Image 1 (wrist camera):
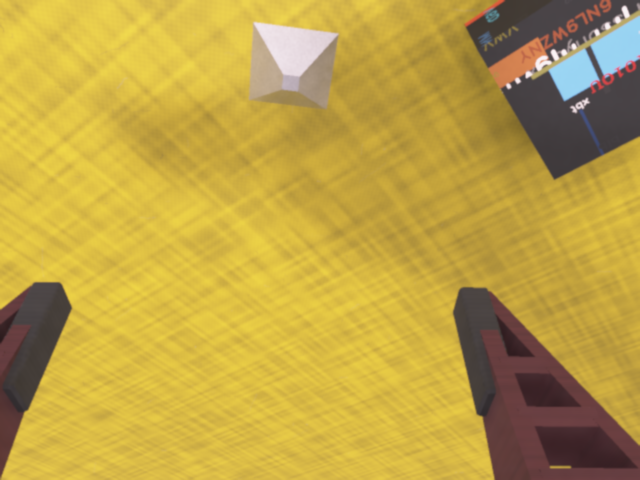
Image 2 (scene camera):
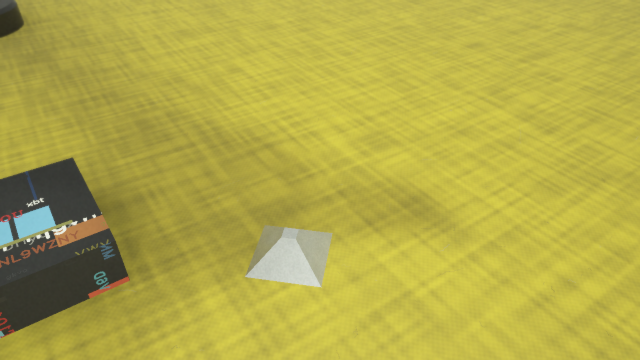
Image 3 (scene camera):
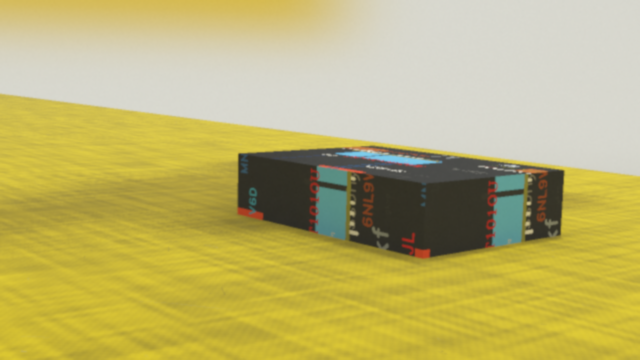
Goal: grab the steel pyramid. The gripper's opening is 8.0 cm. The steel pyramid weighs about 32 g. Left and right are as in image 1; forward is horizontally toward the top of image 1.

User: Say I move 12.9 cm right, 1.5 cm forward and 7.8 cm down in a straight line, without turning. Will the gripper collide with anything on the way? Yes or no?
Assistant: No
